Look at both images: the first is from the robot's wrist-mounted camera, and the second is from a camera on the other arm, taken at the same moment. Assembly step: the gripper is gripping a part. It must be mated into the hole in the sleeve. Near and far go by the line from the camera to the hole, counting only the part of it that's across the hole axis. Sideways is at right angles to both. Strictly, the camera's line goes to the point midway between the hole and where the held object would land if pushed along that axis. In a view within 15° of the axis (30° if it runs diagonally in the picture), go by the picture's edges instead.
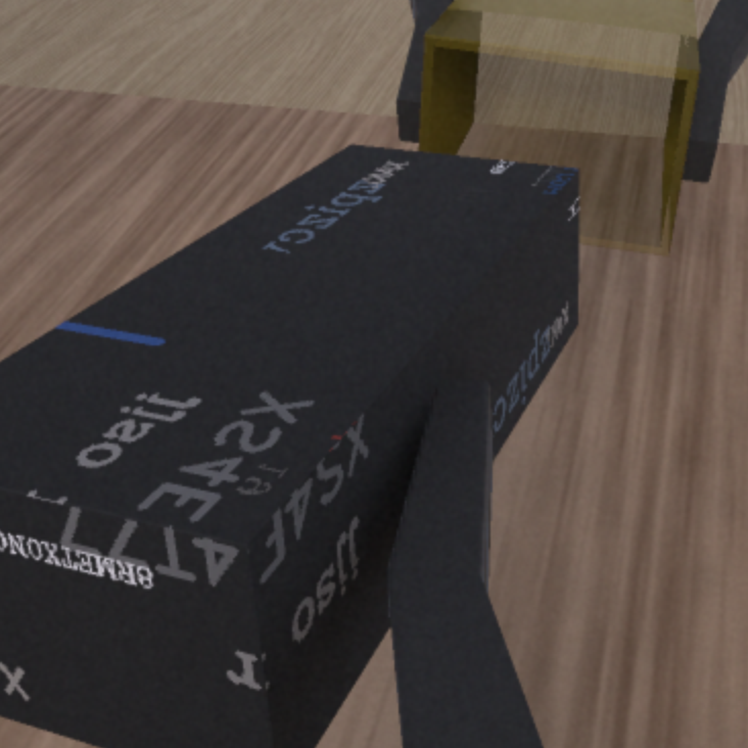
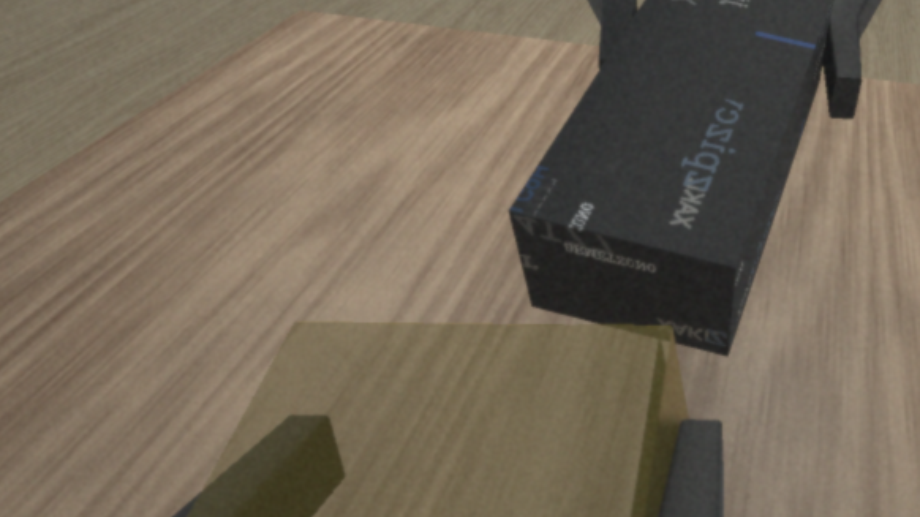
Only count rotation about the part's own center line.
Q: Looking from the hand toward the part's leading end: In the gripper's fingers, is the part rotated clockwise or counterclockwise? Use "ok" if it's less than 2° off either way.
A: ok

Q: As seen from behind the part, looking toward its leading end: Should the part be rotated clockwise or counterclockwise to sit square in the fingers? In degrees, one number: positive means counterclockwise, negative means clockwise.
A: 0

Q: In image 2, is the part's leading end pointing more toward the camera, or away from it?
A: toward
